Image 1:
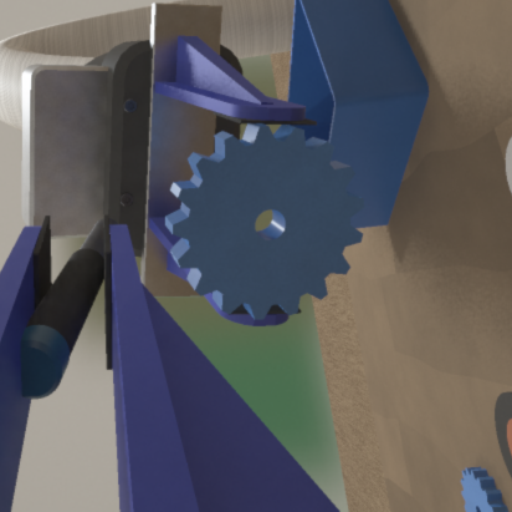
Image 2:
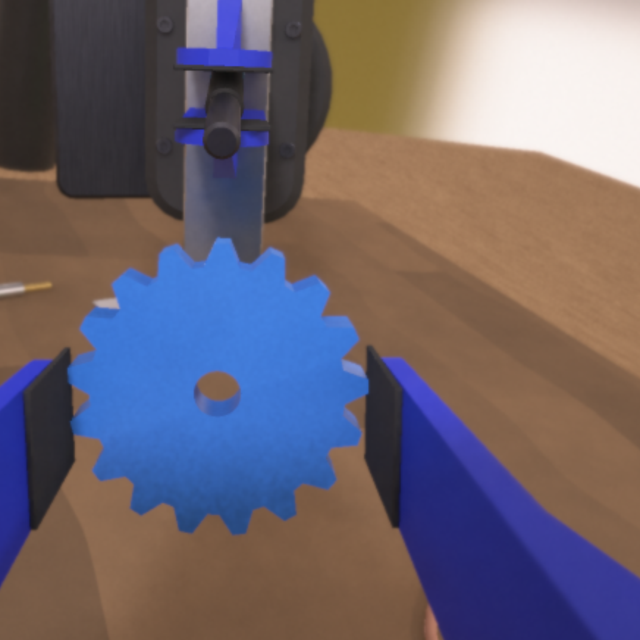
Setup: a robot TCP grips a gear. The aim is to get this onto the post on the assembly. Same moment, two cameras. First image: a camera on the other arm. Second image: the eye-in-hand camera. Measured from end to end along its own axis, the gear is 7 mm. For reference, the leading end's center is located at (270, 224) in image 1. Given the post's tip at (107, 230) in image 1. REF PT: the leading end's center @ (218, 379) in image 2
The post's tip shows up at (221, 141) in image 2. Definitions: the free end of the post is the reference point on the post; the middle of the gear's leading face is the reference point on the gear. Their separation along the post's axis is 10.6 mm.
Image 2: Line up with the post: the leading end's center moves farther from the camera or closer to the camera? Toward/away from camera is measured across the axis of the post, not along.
closer
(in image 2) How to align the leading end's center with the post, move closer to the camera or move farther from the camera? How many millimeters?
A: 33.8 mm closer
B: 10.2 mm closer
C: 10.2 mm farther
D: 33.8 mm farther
A
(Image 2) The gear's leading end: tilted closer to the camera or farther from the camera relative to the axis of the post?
farther
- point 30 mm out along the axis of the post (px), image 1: (124, 199)
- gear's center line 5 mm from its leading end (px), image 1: (262, 218)
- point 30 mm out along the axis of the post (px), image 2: (215, 208)
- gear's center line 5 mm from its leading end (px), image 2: (217, 389)
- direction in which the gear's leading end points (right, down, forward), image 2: [0.00, -0.15, 0.99]
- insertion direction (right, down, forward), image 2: [0.00, -0.41, 0.91]
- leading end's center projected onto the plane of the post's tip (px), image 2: (220, 345)
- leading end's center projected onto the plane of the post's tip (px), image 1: (275, 238)
